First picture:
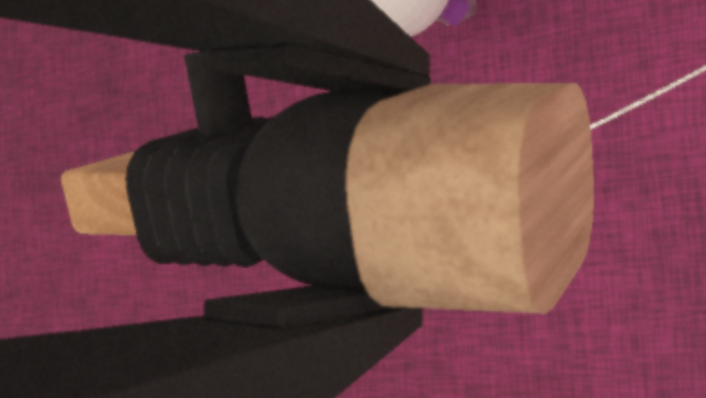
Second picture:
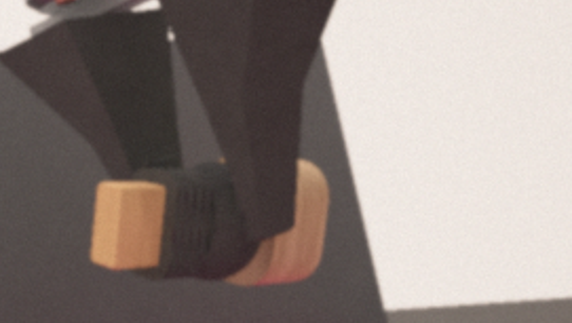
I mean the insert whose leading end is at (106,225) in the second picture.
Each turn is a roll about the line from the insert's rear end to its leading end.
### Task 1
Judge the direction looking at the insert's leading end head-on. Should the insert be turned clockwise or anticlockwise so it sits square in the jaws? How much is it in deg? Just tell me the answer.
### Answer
17 degrees anticlockwise
